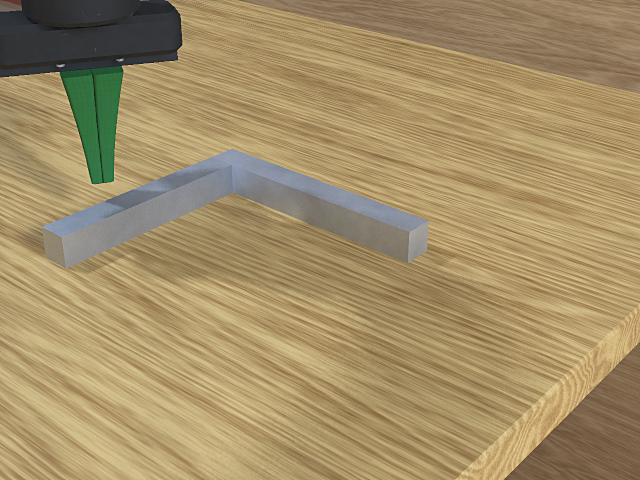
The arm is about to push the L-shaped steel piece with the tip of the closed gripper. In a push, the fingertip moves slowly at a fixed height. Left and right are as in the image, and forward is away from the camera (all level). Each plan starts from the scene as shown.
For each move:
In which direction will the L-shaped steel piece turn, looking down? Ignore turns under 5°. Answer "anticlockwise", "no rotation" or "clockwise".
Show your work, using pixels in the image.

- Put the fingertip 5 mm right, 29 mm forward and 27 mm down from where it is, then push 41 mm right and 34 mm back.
Center of mass: (237, 204)
Path: (122, 196) to (175, 219)
Looking along the push, its line passes 33 mm right of the center of mass.
Pushing on the right turns it counterclockwise.
Answer: anticlockwise

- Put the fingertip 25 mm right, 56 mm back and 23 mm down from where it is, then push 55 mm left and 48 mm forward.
Center of mass: (237, 204)
Path: (128, 252) to (55, 216)
Looking along the push, its line passes 86 mm left of the center of mass.
Pushing on the left turns it clockwise.
Answer: clockwise

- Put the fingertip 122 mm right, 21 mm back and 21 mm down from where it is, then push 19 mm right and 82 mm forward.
Center of mass: (237, 204)
Path: (292, 223) to (322, 169)
Looking along the push, its line passes 42 mm right of the center of mass.
Pushing on the right turns it counterclockwise.
Answer: anticlockwise

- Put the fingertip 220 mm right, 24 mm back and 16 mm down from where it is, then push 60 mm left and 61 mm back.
Center of mass: (237, 204)
Path: (450, 219) to (356, 267)
Looking along the push, its line passes 116 mm left of the center of mass.
Pushing on the left turns it clockwise.
Answer: clockwise

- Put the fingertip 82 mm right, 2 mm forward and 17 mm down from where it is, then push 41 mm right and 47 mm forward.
Center of mass: (237, 204)
Path: (231, 201) to (295, 171)
The line of the push goes through the center of mass.
That leaves almost no lever to turn it.
Answer: no rotation
